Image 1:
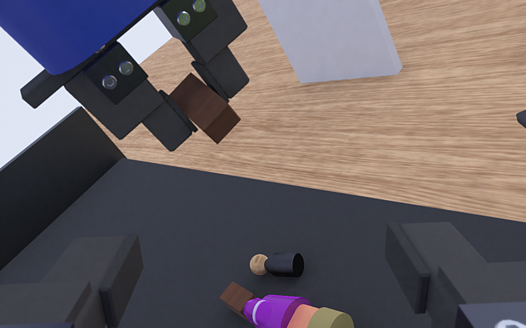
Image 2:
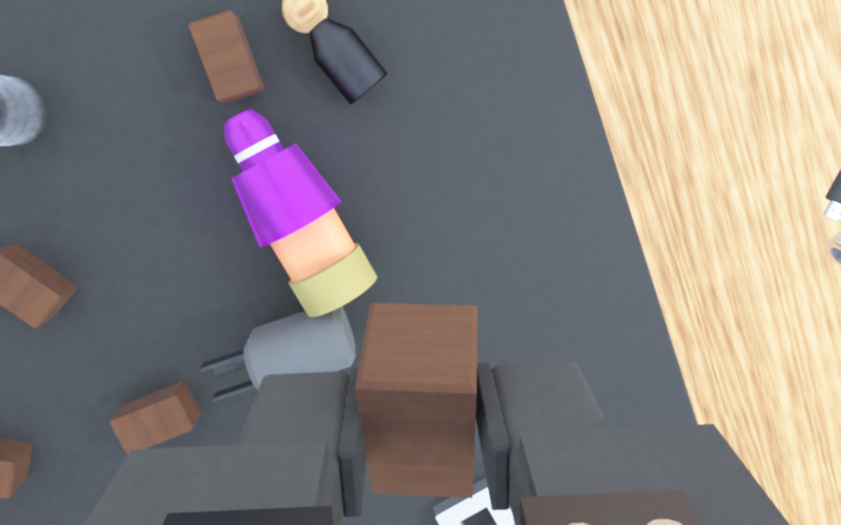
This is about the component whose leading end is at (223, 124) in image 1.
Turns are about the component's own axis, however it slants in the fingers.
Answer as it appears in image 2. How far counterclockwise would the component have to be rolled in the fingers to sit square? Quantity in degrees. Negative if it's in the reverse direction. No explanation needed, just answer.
6.0
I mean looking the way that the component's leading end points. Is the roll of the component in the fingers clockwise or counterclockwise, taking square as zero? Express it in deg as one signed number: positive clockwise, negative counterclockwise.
6.0
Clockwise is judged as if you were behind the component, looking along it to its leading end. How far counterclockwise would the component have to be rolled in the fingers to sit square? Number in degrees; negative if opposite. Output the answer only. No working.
6.0
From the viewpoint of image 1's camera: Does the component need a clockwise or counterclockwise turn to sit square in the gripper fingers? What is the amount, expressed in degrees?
6.0° clockwise
